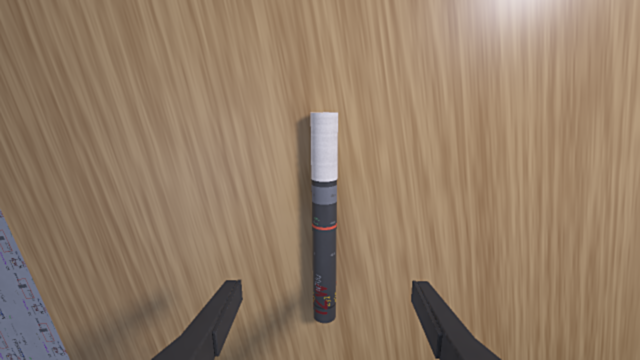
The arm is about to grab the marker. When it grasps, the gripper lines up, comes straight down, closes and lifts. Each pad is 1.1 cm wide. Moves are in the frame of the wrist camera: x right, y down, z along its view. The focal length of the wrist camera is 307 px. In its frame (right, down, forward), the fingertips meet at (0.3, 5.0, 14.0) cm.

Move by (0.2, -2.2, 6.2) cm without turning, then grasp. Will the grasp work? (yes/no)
yes

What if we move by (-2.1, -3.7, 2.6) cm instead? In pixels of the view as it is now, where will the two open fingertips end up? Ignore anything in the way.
(216, 203) and (358, 203)

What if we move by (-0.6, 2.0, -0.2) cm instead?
(227, 335) and (398, 336)

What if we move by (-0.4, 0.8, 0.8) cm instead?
(238, 299) and (398, 300)

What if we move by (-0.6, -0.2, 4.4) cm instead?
(250, 260) and (378, 260)

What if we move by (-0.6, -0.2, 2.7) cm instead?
(244, 268) and (385, 269)
